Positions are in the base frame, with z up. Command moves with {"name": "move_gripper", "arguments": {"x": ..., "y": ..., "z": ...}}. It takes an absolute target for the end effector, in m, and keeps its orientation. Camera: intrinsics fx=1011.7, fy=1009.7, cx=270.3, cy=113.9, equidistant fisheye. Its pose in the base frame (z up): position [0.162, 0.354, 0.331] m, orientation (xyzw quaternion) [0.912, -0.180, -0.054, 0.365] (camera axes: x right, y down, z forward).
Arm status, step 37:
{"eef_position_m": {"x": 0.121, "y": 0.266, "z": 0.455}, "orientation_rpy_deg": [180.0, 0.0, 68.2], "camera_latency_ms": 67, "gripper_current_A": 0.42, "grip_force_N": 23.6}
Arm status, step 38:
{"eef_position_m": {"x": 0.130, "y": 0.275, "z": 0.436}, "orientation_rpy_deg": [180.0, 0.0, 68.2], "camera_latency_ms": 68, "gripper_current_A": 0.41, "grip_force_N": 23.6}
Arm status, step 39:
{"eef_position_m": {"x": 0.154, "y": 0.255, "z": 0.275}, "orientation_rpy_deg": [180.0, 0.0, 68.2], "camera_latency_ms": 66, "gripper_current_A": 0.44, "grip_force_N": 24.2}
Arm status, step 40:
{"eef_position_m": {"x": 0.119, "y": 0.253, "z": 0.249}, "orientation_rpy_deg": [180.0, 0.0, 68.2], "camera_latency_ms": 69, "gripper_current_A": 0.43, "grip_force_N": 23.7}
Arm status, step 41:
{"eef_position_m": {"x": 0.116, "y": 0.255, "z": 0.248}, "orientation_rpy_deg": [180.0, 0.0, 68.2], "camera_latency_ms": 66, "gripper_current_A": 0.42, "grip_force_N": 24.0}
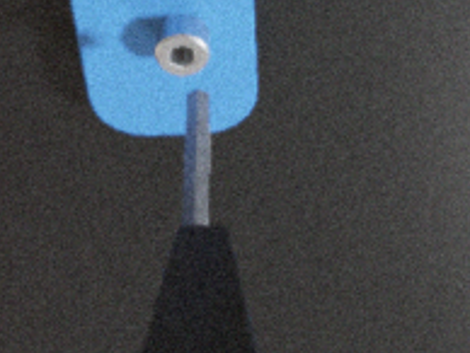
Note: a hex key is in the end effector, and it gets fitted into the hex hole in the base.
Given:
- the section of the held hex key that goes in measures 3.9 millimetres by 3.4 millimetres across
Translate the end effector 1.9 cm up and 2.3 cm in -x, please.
{"name": "move_gripper", "arguments": {"x": 0.093, "y": 0.255, "z": 0.267}}
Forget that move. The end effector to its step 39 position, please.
{"name": "move_gripper", "arguments": {"x": 0.154, "y": 0.255, "z": 0.275}}
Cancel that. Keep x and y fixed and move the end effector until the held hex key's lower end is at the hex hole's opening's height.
{"name": "move_gripper", "arguments": {"x": 0.116, "y": 0.255, "z": 0.238}}
